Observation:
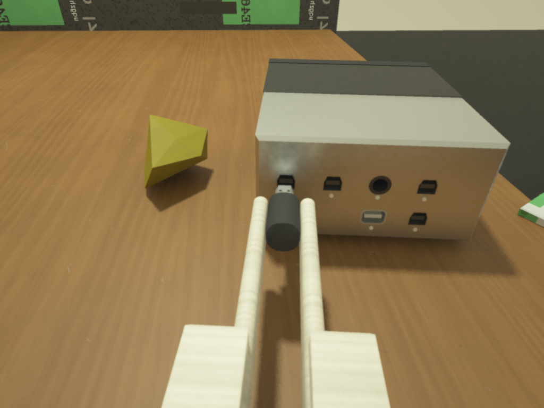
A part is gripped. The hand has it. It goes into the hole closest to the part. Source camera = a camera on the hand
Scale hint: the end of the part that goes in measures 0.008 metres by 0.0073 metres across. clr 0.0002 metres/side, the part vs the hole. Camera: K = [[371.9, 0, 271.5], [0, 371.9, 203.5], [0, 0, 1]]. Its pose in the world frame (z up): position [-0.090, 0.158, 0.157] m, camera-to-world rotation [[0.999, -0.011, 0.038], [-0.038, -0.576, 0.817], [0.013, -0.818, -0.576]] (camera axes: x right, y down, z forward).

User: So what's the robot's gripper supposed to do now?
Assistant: Tilt the part's tail end 7.5° away from the viewer, pivoting on its tip. Move the part 0.5 mm to the right and 1.4 mm toward the viewer. Then push it straight in.
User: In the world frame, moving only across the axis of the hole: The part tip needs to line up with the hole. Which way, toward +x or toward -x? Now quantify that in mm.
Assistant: 0.5 mm +x
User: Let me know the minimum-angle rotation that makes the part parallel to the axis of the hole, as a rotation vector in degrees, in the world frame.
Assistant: [8, -1, 0]
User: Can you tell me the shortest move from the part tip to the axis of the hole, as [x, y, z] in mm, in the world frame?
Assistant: [0.5, 0.0, 1.4]
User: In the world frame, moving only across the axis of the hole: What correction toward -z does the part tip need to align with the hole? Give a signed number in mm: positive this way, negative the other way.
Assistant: -1.4
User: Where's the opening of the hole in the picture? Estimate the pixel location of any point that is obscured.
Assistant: (286,181)
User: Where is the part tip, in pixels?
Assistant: (284,192)
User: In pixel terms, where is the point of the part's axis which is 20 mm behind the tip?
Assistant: (283,214)
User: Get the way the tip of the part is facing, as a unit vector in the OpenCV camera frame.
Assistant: [0.04, -0.46, 0.89]
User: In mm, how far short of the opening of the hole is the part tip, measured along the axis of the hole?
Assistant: 7.0 mm
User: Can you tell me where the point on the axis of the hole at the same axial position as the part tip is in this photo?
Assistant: (285,190)
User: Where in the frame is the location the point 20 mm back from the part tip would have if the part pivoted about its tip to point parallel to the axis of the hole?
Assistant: (283,219)
